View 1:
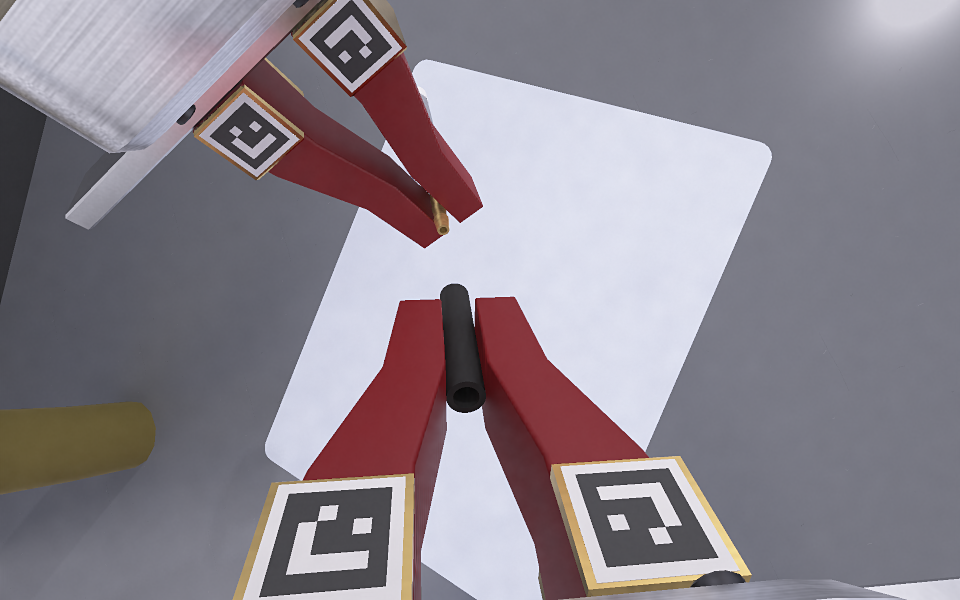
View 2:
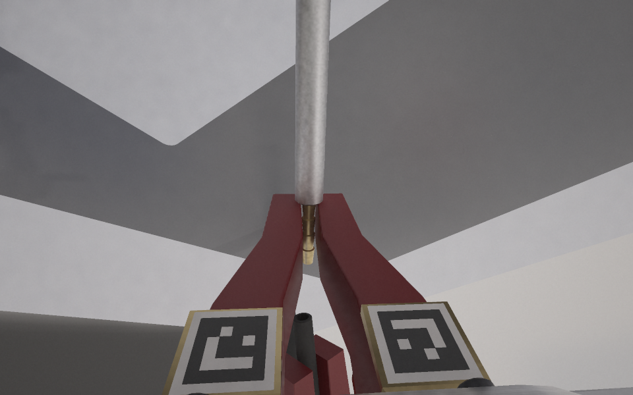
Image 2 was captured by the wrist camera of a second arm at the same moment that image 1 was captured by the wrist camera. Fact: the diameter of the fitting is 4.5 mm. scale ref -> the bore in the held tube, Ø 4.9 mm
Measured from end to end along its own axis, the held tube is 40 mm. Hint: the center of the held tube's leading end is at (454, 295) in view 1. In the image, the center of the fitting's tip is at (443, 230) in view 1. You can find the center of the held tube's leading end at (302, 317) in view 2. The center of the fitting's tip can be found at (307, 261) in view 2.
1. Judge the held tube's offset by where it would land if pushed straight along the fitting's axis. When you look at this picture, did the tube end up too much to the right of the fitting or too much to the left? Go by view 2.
left
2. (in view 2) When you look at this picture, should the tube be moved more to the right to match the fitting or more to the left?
right
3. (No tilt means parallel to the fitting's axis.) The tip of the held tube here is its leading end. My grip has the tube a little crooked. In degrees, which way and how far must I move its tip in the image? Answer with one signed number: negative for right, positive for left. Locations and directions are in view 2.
-6°
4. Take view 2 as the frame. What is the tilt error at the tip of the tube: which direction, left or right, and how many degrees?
Left, 6°
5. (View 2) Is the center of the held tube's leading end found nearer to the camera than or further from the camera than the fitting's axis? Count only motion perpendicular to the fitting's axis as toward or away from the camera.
Further
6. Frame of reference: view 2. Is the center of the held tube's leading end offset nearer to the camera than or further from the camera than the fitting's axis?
Further
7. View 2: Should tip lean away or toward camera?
toward
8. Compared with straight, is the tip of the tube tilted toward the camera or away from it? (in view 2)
The tip is tilted 14° away from the camera.
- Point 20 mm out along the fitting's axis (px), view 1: (452, 274)
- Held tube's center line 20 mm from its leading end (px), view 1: (459, 338)
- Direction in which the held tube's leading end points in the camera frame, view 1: [-0.10, -0.47, 0.88]
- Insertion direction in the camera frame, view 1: [-0.17, -0.68, 0.72]
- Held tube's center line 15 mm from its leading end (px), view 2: (306, 353)
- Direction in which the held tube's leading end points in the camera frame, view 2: [-0.09, -0.99, -0.15]
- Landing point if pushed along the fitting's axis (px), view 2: (303, 259)
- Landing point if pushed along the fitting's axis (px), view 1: (442, 235)
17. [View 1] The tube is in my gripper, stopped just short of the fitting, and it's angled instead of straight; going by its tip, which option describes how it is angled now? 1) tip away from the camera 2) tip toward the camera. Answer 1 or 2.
1
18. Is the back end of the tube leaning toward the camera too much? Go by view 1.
Yes
